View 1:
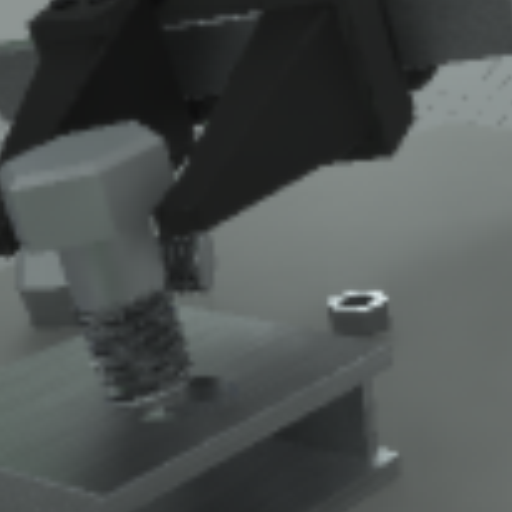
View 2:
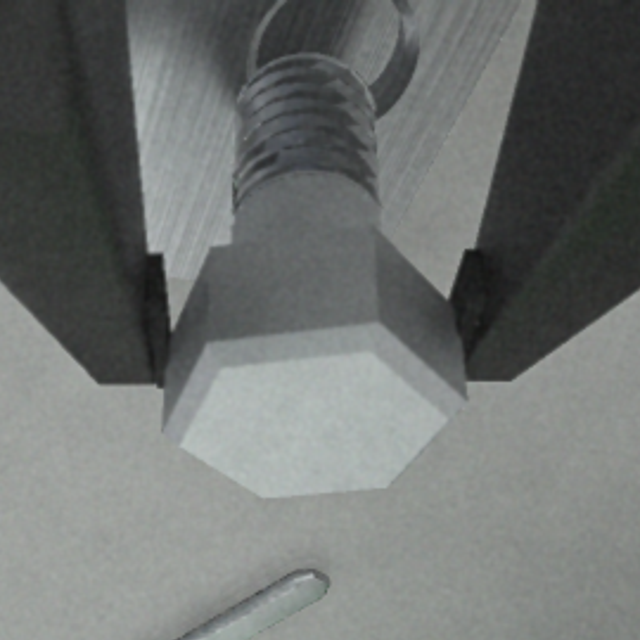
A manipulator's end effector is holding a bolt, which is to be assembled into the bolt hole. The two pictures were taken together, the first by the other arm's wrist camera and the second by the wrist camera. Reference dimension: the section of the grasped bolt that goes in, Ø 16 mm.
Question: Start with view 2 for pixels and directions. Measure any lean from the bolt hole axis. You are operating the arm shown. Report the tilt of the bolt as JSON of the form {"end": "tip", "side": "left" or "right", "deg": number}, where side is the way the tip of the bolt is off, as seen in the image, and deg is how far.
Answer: {"end": "tip", "side": "right", "deg": 10}

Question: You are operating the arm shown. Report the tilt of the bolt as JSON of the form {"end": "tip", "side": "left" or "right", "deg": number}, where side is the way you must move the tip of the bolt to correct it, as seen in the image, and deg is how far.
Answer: {"end": "tip", "side": "left", "deg": 10}

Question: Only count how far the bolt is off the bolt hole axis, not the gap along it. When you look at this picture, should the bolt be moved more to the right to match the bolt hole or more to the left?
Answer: right

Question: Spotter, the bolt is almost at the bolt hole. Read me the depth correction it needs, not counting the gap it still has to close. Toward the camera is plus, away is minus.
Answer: +2.3 mm

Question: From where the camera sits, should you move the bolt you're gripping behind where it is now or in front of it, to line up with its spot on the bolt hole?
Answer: In front

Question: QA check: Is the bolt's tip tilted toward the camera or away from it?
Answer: The tip is tilted 3° toward the camera.

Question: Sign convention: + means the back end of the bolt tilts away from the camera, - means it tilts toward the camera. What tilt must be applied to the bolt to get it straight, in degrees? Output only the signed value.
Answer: -3
